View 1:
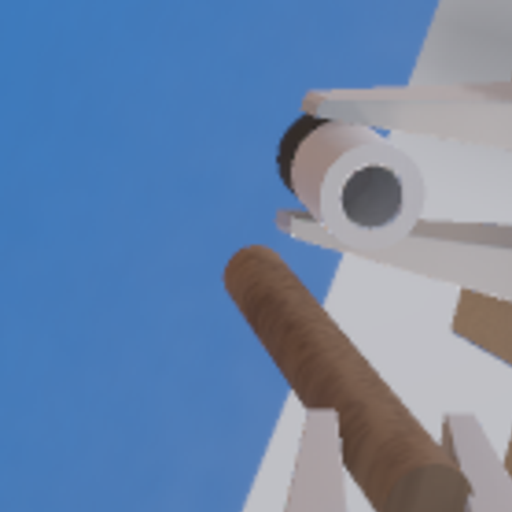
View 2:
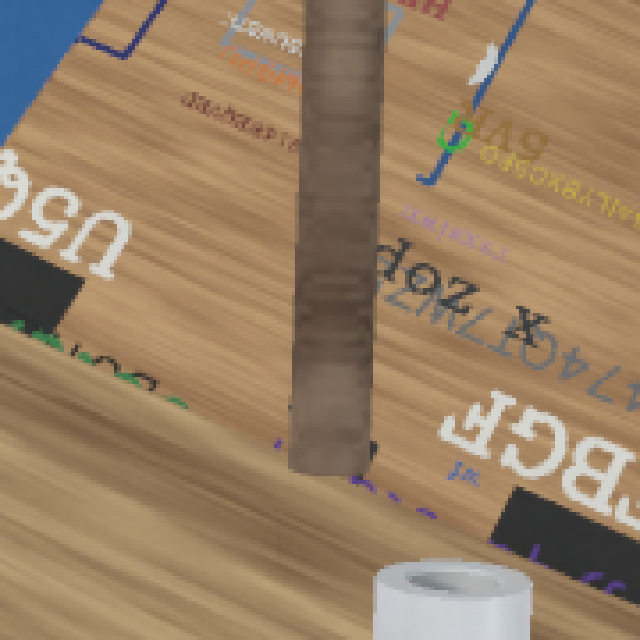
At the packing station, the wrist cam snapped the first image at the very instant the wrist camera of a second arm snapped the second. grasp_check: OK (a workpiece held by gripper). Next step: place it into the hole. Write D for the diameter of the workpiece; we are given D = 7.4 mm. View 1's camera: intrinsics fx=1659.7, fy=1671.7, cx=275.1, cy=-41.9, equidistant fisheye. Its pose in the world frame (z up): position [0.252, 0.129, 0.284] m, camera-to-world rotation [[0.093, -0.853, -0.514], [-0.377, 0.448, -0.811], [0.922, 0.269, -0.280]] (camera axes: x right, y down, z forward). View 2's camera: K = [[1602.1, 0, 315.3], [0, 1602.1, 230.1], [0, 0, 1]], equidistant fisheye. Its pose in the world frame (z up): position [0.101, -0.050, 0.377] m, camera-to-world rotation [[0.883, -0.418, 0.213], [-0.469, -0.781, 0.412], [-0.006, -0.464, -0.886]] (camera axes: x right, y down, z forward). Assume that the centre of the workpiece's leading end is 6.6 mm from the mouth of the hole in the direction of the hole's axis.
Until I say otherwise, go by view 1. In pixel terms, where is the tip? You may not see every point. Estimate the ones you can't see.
(254, 276)
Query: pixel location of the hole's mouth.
(372, 197)
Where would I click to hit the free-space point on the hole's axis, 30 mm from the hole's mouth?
(451, 263)
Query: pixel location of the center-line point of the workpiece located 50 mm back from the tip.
(372, 432)
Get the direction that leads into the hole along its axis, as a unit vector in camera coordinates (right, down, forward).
[-0.22, -0.09, 0.97]
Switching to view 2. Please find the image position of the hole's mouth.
(454, 578)
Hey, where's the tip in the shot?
(328, 469)
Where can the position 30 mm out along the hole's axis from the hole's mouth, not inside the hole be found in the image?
(470, 221)
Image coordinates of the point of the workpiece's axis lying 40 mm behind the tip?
(344, 30)
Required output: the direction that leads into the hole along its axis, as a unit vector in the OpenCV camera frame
[-0.04, 1.00, 0.04]
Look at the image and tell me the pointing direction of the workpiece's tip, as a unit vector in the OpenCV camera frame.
[-0.04, 1.00, 0.04]
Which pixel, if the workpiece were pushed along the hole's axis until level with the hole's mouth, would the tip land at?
(325, 538)
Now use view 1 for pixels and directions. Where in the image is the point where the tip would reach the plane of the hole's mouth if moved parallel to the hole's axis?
(243, 260)
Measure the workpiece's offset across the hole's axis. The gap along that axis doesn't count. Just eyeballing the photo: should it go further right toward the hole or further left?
It should go further right.
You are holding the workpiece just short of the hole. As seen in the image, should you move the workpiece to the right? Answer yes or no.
Yes
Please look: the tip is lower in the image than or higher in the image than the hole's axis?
Lower
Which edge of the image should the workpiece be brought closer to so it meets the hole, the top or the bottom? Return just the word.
top
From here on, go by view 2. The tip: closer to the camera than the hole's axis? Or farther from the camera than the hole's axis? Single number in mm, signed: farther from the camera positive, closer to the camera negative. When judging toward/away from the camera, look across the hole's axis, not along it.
+13.0
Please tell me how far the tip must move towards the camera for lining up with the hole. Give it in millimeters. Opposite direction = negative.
+13.0
